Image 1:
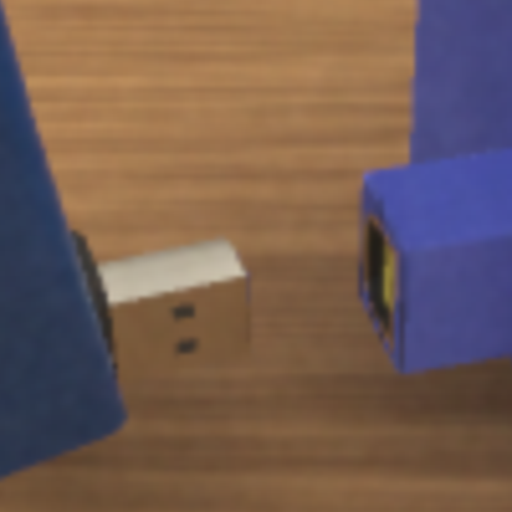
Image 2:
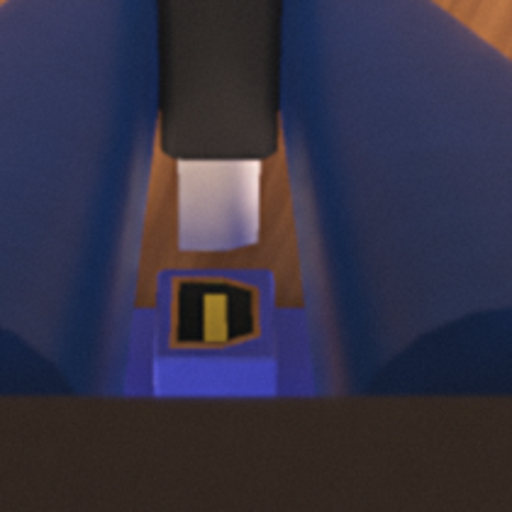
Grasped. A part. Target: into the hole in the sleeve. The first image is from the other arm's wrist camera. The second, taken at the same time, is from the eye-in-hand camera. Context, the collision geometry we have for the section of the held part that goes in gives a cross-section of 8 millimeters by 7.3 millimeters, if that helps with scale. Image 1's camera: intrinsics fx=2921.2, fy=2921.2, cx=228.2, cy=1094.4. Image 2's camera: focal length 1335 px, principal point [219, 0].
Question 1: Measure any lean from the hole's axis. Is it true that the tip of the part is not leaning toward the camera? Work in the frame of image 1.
No
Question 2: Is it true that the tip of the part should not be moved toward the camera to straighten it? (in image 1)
Yes
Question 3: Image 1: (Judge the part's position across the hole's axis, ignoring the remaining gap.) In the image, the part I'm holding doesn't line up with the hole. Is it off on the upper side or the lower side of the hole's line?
upper
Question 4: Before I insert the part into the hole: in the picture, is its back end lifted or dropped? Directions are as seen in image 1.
Dropped
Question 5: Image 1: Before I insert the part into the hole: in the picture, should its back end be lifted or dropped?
Lifted
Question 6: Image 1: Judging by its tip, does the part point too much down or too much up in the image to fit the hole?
up
